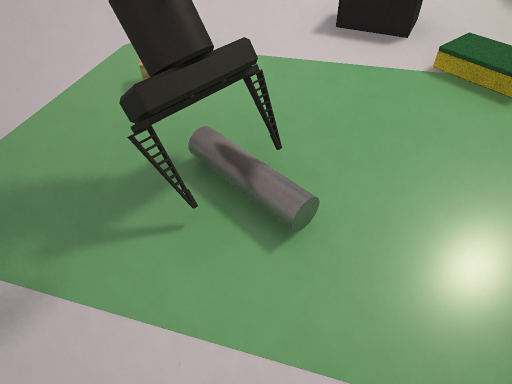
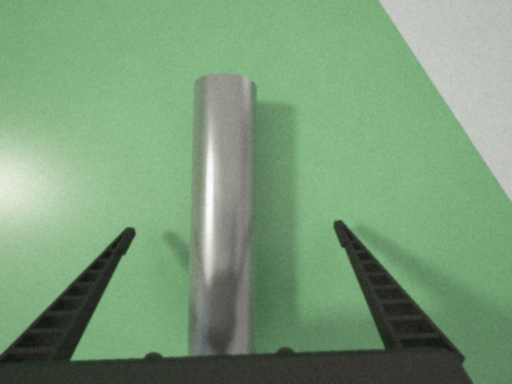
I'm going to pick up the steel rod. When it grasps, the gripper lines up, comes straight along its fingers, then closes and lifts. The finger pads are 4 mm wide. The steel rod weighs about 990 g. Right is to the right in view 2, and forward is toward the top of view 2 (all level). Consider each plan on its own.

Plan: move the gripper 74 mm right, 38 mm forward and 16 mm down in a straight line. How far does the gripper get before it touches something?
About 34 mm

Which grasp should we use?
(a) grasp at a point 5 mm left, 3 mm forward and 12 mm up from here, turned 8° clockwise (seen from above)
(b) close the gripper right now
(b)

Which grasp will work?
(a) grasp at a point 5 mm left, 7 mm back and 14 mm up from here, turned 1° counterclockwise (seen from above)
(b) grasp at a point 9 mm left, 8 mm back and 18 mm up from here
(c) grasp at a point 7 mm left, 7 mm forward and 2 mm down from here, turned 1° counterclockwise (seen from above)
(c)

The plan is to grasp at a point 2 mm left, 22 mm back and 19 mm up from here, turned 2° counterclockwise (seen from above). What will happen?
It slips out as the fingers close.

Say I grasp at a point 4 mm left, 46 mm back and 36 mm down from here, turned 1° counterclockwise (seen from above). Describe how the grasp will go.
A finger hits the table on the way in.

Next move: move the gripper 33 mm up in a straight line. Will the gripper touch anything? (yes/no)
no

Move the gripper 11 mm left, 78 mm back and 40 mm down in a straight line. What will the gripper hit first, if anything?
The table

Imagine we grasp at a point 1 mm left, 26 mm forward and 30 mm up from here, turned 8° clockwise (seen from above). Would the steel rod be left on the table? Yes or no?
Yes

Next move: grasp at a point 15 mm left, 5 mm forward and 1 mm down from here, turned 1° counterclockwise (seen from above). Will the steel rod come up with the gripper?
Yes.

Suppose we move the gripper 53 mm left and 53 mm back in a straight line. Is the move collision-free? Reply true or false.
false
